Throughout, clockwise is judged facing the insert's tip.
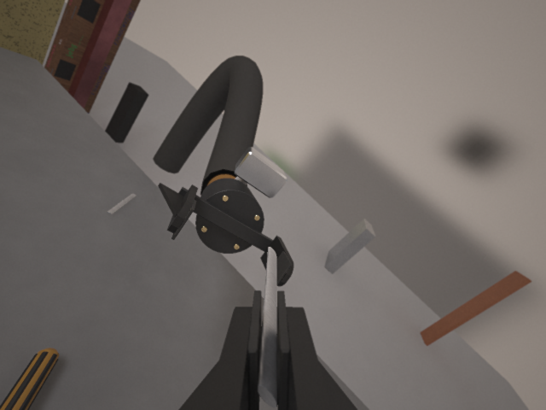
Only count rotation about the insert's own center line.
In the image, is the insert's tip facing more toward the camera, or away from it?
Away
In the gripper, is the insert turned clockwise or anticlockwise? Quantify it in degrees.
32° clockwise
